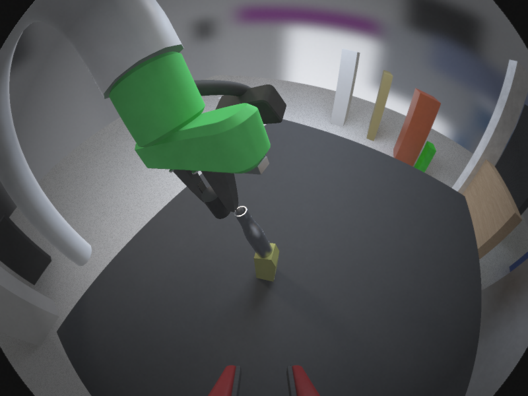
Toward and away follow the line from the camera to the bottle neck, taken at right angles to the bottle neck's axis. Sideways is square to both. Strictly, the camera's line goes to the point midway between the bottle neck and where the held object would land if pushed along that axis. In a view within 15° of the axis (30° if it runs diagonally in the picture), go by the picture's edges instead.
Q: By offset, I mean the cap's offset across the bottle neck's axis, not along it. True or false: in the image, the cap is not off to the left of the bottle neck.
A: False
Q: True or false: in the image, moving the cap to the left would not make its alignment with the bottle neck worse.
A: False
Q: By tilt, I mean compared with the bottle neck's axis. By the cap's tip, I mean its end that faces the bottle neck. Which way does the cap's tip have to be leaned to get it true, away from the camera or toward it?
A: Toward
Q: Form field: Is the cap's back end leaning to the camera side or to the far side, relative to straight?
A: The back end leans 9° to the camera side.
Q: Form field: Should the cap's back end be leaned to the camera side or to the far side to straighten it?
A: The back end should be leaned 9° to the far side.
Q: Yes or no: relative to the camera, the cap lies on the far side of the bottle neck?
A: Yes
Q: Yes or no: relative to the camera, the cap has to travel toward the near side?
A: Yes
